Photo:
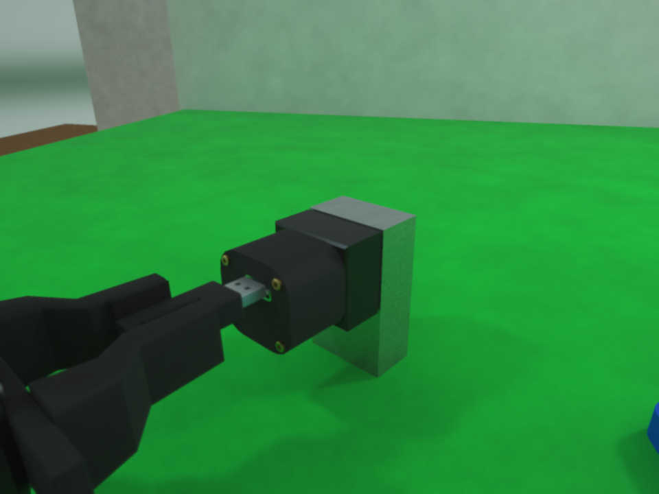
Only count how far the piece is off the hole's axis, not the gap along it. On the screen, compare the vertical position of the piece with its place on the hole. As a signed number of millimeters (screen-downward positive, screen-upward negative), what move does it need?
+0.9 mm
